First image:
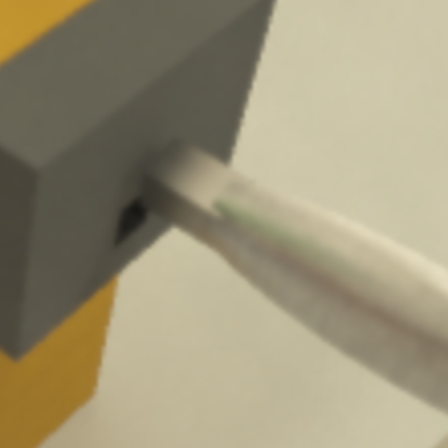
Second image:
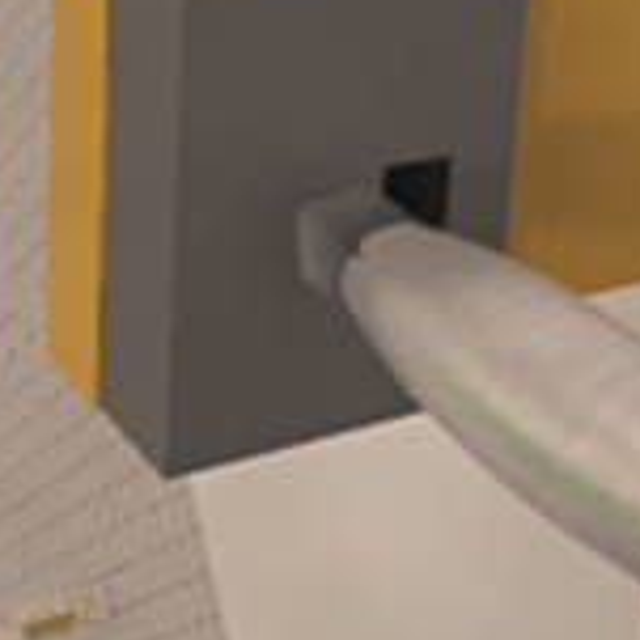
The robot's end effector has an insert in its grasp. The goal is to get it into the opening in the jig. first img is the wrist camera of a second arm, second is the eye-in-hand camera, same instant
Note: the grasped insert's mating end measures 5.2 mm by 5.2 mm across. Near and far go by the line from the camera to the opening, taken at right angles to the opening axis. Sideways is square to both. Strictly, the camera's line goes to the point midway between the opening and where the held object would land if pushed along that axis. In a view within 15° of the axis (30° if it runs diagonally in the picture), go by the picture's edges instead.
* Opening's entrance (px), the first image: (134, 216)
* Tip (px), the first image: (157, 170)
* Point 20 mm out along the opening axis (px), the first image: (300, 322)
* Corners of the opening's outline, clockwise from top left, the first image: (120, 210), (155, 182), (146, 221), (113, 249)
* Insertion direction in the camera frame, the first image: [-0.73, -0.56, 0.38]
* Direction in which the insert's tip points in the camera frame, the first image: [-0.73, -0.55, 0.39]
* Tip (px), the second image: (331, 228)
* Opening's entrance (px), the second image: (415, 198)
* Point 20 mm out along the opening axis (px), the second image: (587, 311)
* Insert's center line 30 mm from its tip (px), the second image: (600, 430)
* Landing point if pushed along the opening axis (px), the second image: (319, 219)
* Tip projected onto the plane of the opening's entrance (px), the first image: (143, 162)
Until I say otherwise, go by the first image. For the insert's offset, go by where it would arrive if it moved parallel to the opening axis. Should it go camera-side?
No.
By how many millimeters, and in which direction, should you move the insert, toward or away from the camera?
6 mm away from the camera
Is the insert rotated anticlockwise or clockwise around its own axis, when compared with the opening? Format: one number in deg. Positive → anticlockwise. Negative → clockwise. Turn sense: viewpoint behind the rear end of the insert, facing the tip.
9
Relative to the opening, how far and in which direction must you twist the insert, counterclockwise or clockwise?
Twist it 9° clockwise.
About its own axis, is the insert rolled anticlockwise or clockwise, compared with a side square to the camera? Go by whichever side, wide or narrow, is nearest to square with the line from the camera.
Clockwise
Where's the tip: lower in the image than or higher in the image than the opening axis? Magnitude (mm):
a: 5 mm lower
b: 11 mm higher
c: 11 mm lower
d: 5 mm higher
d
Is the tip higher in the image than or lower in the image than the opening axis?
Higher
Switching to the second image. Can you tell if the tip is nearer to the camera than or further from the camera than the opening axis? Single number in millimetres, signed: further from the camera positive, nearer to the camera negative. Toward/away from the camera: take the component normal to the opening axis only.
-6
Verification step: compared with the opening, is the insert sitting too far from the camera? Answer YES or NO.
NO
